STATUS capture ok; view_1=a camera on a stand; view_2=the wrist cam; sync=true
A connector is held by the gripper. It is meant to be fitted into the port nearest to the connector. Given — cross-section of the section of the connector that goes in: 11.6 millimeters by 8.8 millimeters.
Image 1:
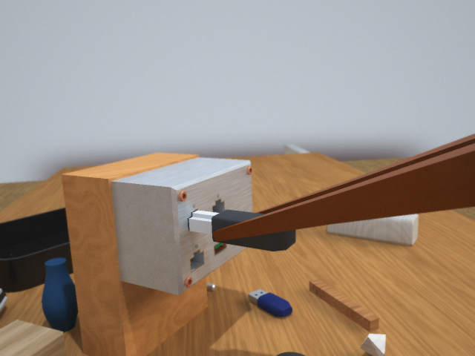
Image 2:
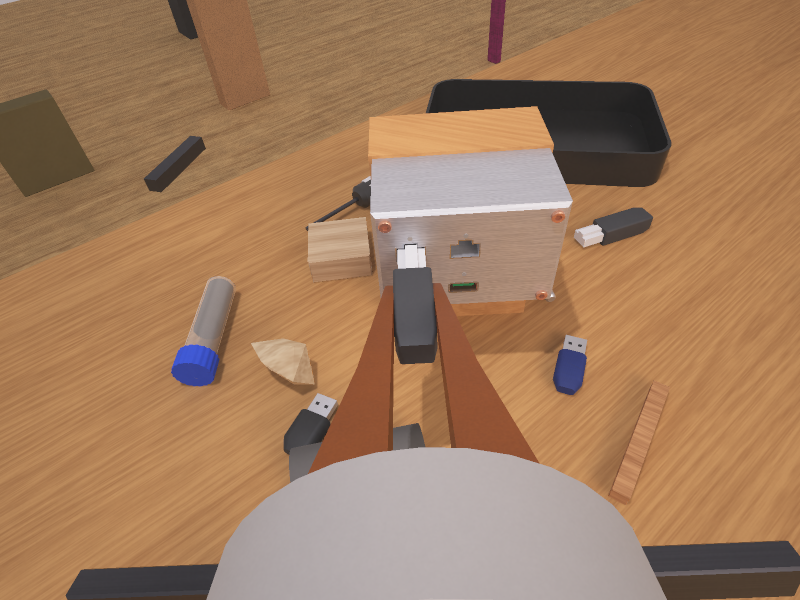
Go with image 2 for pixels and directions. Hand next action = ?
It's lined up and straight, so guide it straight in.

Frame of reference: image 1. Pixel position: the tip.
(195, 221)

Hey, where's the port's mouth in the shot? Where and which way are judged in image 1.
(194, 221)

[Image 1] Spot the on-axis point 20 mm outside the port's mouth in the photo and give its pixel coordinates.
(227, 226)

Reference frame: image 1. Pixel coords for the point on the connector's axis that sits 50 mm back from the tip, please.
(283, 234)

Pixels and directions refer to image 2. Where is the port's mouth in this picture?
(410, 254)

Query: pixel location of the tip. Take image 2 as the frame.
(411, 254)

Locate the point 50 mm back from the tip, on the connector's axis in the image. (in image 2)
(416, 346)

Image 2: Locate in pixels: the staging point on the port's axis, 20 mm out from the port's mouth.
(412, 287)

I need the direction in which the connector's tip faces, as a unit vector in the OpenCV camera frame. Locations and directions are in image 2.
[-0.02, -0.73, 0.68]

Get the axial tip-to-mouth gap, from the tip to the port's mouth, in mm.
0 mm

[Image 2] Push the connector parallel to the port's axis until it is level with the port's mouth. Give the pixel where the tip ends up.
(411, 254)

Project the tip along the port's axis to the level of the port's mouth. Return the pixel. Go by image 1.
(195, 221)

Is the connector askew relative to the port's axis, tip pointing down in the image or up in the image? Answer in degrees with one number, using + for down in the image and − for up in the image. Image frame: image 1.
0

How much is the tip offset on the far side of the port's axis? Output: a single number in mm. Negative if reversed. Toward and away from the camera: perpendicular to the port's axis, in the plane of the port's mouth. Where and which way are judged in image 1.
0
